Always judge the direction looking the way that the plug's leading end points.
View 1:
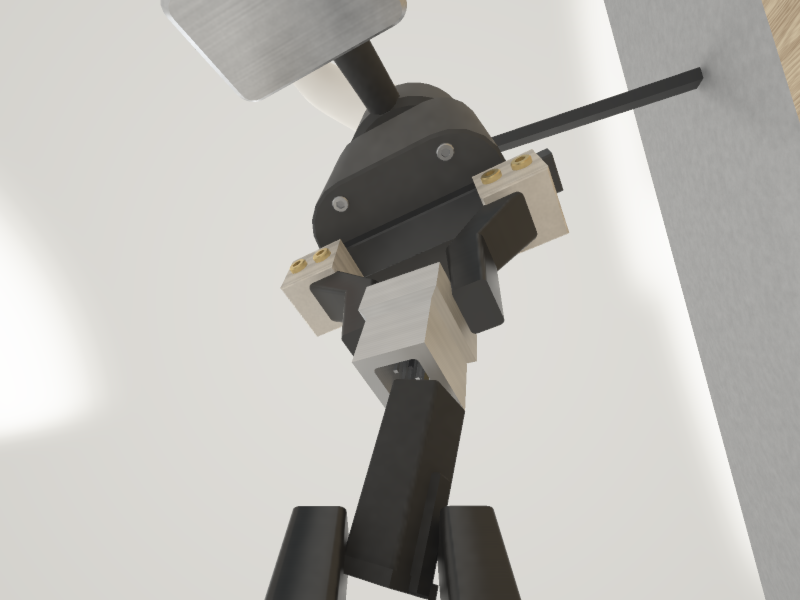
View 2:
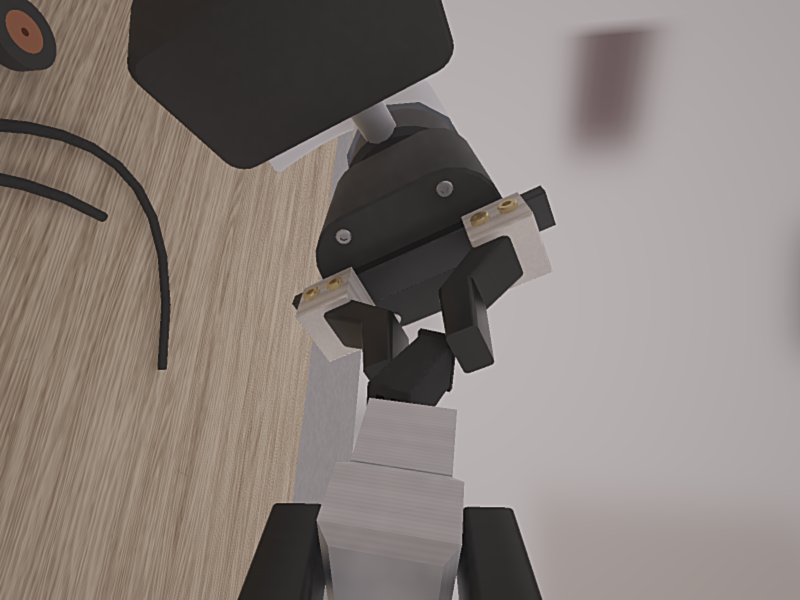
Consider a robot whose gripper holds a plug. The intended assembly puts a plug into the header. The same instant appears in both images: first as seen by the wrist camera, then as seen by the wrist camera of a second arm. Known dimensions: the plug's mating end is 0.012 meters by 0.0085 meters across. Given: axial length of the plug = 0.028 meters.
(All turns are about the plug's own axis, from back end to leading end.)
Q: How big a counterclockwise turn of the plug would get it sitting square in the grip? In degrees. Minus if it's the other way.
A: -29.8

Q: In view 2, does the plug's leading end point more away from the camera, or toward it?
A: toward
